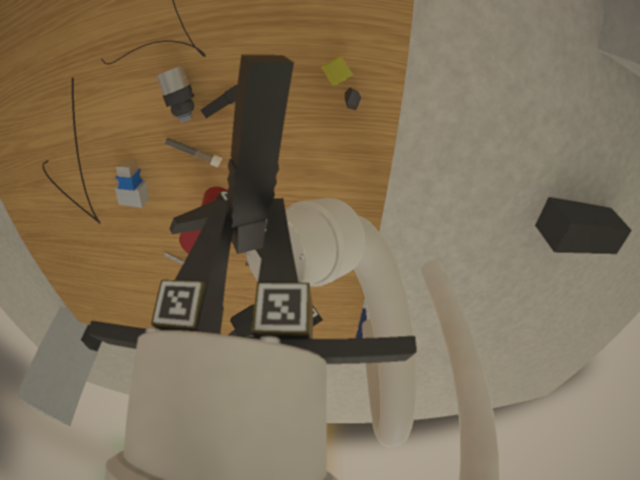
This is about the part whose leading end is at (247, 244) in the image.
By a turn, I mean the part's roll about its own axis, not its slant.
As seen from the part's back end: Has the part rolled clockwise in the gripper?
no

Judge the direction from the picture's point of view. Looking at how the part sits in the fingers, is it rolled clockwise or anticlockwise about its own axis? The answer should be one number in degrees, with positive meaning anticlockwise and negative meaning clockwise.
30

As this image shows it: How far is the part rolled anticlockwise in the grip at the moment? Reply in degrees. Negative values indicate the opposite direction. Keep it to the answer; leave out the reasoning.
30
